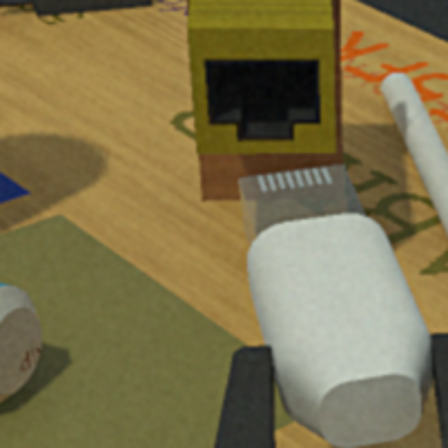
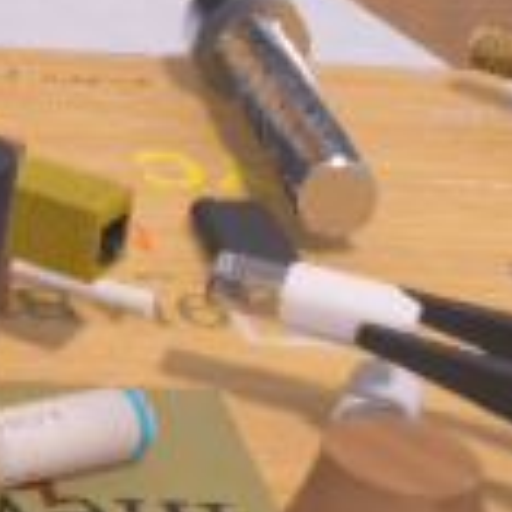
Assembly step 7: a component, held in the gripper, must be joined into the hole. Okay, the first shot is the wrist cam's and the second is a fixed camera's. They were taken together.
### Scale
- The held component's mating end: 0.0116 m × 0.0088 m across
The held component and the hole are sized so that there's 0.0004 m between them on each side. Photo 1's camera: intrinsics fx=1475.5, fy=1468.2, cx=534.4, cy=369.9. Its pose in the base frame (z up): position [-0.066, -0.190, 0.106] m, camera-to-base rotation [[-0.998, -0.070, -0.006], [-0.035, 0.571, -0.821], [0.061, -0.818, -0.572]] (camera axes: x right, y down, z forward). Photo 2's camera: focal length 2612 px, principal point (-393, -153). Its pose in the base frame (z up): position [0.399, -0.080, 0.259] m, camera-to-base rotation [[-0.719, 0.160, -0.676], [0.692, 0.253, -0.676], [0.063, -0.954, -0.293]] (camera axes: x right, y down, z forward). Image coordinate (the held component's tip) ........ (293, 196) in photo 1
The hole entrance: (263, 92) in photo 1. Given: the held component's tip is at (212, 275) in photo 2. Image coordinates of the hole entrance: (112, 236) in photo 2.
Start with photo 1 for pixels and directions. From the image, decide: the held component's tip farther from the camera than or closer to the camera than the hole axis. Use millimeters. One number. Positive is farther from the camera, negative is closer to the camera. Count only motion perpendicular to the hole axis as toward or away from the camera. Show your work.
Photo 1: tip at (293, 196), hole at (263, 92)
Photo 2: tip at (212, 275), hole at (112, 236)
Let g be the gap along the axis, d the offset away from photo 1's camera, and s the offset to the right in photo 1
s ≈ 3.4 mm
In photo 1 it looks 11.3 mm out along the axis: 0.41 g + 0.91 d - 0.02 s = 11.3
In photo 2 it looks 21.4 mm out along the axis: 0.94 g + 0.14 d + 0.31 s = 21.4
Solving: g = 21.2 mm, d = 2.9 mm
Answer: 2.9
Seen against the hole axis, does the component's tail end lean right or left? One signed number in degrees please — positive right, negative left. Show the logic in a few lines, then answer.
Tip at (293, 196)
30 mm back along its center line: (347, 345)
If it were straight, that would be at (297, 347)
The difference has a component of 50.0 px right
At about 10.64 px/mm, that's 50.0 / 10.64 = 4.7 mm
Its tail end leans asin(4.7 / 30) = 9° that way, so its tip points left
Answer: 9
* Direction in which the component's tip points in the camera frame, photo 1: [-0.30, -0.57, 0.77]
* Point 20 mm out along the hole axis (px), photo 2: (202, 266)
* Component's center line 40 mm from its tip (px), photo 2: (411, 327)
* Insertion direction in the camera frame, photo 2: [-0.81, -0.22, 0.54]
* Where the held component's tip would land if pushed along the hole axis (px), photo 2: (118, 244)
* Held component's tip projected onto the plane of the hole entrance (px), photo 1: (291, 113)
